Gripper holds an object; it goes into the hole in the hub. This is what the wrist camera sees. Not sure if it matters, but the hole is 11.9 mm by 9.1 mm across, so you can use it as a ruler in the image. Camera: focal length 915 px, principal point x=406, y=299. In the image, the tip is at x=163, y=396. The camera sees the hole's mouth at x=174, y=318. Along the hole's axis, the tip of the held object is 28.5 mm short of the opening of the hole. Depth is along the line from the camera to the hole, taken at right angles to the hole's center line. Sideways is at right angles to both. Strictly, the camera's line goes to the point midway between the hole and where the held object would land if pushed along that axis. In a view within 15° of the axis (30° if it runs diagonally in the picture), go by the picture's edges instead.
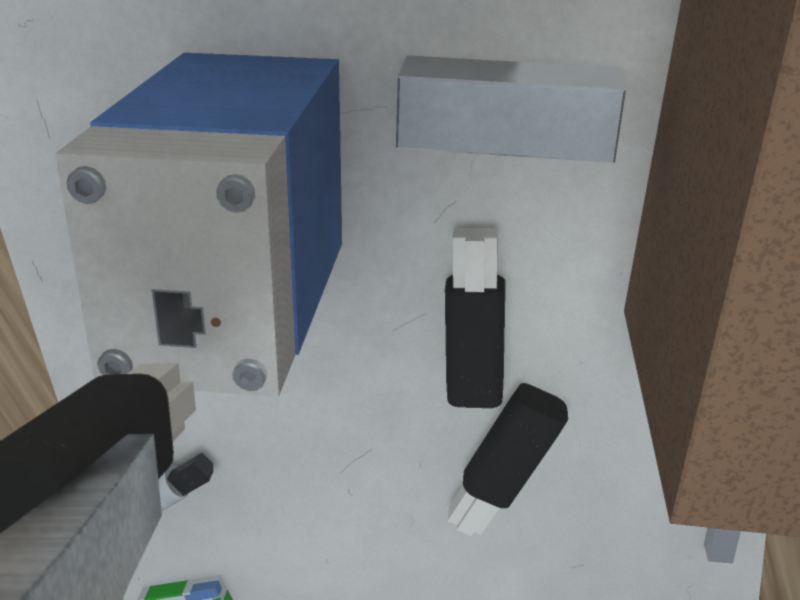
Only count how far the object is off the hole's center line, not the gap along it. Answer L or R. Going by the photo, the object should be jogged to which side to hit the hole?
L
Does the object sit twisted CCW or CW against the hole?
It sits twisted 6° CCW.
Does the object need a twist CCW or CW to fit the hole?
It needs a 6° twist CW.
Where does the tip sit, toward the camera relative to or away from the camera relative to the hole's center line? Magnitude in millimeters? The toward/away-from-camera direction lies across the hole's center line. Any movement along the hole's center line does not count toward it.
Toward, 5 mm
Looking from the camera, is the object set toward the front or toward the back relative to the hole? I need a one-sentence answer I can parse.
It is set toward the front.
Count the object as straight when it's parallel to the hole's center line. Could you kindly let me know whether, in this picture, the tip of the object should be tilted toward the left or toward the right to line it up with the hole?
The tip should be tilted toward the left.
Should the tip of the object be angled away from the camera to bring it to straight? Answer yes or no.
no
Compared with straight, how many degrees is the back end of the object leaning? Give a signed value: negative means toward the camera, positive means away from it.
-16°
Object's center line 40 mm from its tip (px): x=57, y=488
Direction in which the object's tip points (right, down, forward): [0.08, -0.19, 0.98]
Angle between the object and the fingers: 0 degrees
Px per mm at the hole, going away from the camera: 4.2
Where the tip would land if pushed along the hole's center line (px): x=212, y=314
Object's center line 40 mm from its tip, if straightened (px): x=60, y=569
